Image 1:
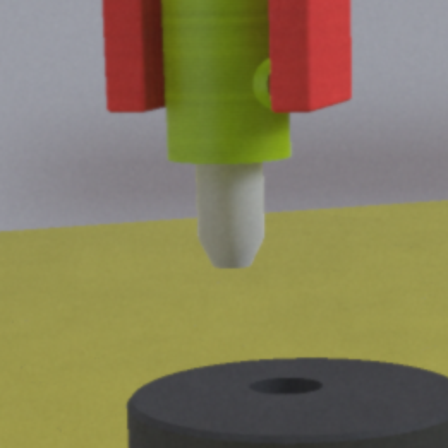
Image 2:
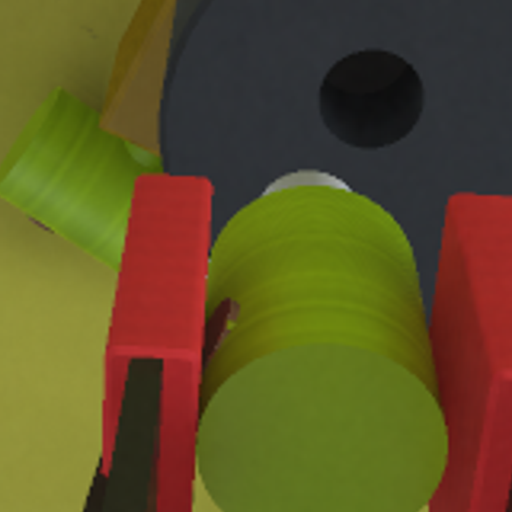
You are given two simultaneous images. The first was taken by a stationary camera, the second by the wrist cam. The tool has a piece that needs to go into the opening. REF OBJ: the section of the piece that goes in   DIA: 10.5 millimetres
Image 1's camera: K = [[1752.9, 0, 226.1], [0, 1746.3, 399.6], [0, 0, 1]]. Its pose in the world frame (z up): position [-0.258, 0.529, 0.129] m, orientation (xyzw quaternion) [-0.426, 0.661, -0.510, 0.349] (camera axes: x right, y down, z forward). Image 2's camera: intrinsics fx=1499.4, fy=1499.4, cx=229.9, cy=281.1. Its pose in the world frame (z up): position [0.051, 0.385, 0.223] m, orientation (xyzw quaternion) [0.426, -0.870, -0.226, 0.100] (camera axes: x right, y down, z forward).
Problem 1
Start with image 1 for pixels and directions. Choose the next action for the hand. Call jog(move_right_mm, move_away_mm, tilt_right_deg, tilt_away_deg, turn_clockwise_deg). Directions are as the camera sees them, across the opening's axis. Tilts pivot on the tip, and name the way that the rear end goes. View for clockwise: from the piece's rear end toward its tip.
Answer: jog(8.2, 0.9, 0, 0, 0)
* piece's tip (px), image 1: (231, 265)
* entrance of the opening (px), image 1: (286, 385)
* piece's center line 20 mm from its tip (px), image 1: (228, 138)
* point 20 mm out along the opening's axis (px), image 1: (283, 263)
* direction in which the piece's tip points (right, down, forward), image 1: [0.03, 0.97, 0.24]
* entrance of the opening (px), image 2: (371, 100)
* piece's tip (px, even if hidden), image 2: (306, 199)
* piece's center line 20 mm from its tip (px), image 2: (312, 294)
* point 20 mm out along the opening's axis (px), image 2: (383, 173)
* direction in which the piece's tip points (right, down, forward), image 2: [0.02, -0.48, 0.88]
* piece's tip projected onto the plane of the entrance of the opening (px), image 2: (301, 123)
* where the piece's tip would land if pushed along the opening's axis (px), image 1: (235, 388)

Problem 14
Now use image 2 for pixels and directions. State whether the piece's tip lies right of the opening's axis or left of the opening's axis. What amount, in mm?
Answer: 8 mm left

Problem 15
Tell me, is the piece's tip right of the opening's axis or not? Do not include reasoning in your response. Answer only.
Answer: no
